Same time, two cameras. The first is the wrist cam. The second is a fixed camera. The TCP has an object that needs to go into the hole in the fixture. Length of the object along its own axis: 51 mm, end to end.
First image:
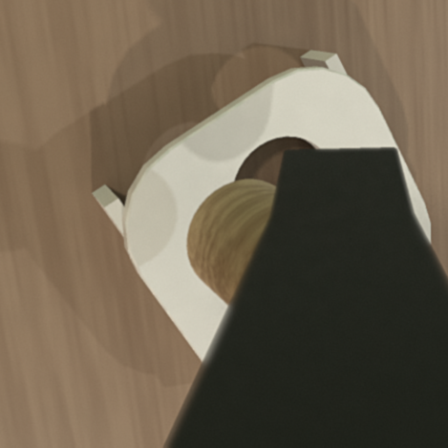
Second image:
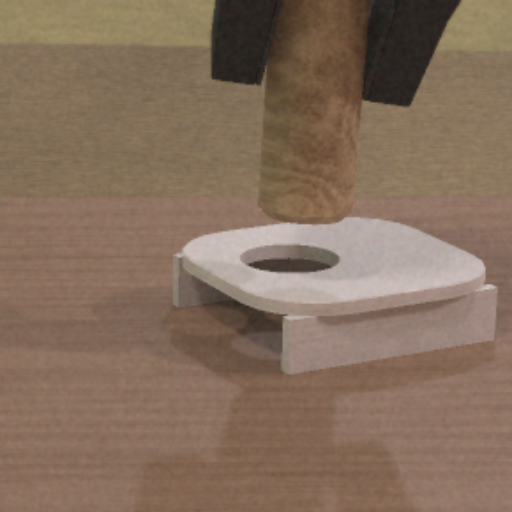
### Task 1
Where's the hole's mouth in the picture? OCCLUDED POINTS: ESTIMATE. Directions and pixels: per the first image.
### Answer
(285, 192)
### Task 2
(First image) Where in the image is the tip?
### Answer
(238, 233)
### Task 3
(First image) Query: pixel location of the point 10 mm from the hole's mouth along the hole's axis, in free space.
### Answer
(306, 203)
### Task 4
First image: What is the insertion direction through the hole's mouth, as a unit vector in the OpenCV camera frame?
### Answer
[-0.47, -0.22, 0.85]
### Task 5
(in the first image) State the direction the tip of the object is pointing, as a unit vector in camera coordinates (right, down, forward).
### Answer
[-0.53, -0.25, 0.81]
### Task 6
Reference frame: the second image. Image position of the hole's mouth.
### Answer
(289, 258)
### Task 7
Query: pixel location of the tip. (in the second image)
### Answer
(304, 216)
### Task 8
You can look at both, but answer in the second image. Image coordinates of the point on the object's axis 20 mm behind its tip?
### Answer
(311, 124)
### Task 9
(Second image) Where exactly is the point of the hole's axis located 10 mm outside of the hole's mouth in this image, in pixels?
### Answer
(291, 215)
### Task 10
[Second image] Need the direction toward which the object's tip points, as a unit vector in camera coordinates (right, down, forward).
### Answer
[-0.04, 0.94, 0.34]
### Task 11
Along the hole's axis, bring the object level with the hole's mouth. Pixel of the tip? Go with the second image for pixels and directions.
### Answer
(302, 278)
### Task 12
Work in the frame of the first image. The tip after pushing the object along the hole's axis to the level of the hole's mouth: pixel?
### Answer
(213, 214)
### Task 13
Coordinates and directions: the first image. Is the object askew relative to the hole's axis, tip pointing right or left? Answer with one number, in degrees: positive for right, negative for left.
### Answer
-3
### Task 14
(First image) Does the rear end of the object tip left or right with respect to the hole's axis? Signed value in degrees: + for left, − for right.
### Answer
-3
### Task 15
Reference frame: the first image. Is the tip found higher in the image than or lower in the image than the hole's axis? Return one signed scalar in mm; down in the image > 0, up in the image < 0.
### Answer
2.5
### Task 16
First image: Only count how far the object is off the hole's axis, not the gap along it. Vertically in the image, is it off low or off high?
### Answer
Low
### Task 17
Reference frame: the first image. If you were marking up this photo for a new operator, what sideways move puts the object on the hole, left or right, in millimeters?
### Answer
Right, 15.3 mm
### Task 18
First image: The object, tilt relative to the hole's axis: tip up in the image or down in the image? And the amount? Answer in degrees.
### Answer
2 degrees up
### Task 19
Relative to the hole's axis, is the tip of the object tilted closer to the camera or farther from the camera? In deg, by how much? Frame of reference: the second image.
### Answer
4 degrees closer
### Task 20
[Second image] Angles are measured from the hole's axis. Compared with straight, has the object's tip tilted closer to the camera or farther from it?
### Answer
Closer to the camera.
